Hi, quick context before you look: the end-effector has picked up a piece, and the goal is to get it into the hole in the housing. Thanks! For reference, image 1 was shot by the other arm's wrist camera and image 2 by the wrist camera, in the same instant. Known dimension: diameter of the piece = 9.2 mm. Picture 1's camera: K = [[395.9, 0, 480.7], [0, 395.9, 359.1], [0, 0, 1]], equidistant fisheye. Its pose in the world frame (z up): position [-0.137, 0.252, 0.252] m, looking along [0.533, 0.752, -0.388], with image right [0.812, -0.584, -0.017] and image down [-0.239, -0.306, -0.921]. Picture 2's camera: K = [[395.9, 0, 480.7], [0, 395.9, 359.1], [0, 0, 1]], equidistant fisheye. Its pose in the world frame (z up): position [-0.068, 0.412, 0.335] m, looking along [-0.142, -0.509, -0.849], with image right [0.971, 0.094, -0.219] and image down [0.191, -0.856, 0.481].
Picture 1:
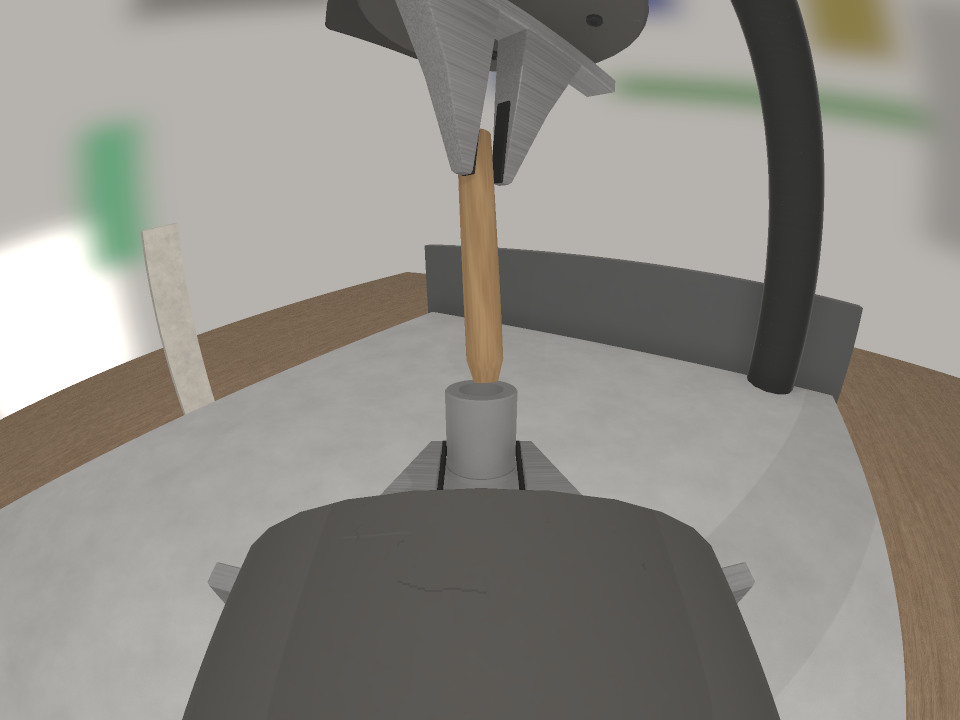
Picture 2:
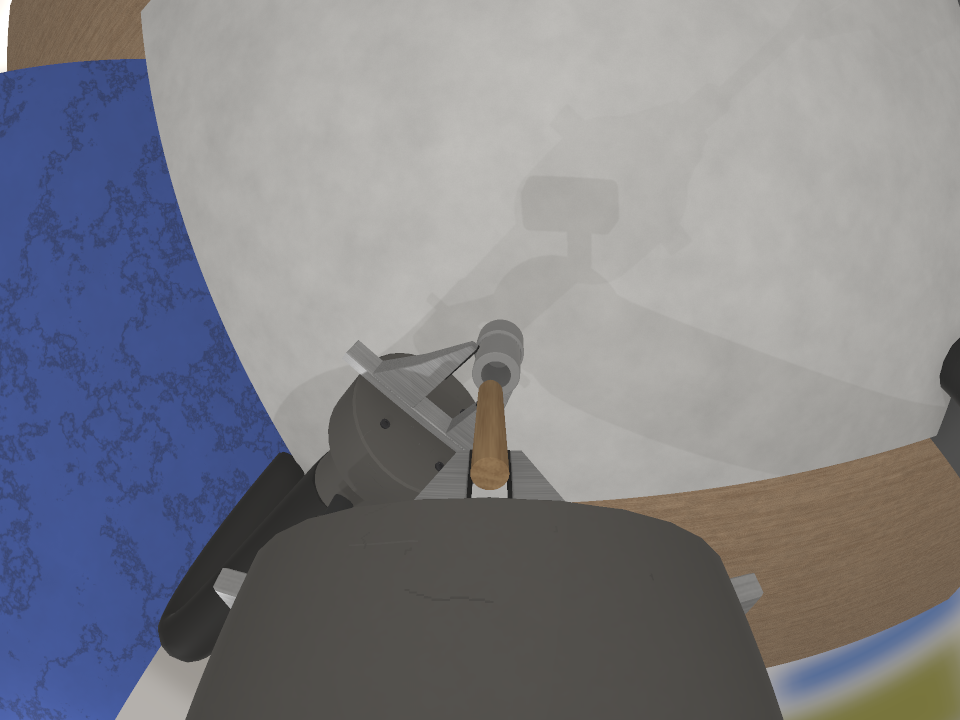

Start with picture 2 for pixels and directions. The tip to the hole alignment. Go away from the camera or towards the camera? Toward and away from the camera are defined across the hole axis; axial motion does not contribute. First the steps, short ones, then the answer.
Picture 2: tip at (490,387), hole at (495,375)
Picture 1: tip at (485,381), hole at (481,389)
Let g be the gap along the axis, d the offset away from picture 2's camera, and s the offset to the right in picture 2
s ≈ -1.4 mm
In picture 2 it looks 5.0 mm out along the axis: 0.43 g + 0.9 d + 0.01 s = 5.0
In picture 1 it looks 2.0 mm out along the axis: 0.95 g - 0.25 d + 0.17 s = 2.0
Solving: g = 3.4 mm, d = 3.9 mm
=> Towards
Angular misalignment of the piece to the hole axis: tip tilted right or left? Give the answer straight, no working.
Left
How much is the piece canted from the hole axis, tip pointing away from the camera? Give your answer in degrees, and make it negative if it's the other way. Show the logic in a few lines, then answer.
Tip at (490,387)
50 mm back along its center line: (490,444)
If it were straight, that would be at (477,466)
The difference has a component of 22.3 px towards the camera
At about 2.86 px/mm, that's 22.3 / 2.86 = 7.8 mm
Its back end leans asin(7.8 / 50) = 9° that way, so its tip points away from the camera
=> +9
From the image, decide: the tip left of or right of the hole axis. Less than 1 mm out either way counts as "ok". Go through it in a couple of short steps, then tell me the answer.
Tip at (490,387), hole at (495,375)
Gap along the axis ≈ 3.3 mm
Pushed straight in, it lands at (491,383)
Its miss has a component of 3.4 px left
Scale that way ≈ 2.52 px/mm
Offset = 3.4 / 2.52 = 1.3 mm
=> Left
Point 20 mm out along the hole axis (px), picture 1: (481,313)
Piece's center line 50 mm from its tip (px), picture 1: (476,187)
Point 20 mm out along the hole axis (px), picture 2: (492,399)
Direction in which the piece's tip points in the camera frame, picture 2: [0.02, -0.25, 0.97]
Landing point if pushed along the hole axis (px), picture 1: (485,393)
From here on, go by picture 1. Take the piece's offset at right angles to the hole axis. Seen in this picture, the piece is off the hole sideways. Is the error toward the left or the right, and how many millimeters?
Toward the right, 1.2 mm
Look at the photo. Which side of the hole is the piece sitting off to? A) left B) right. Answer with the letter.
B
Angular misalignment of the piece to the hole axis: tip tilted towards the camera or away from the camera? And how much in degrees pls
Towards, 9°
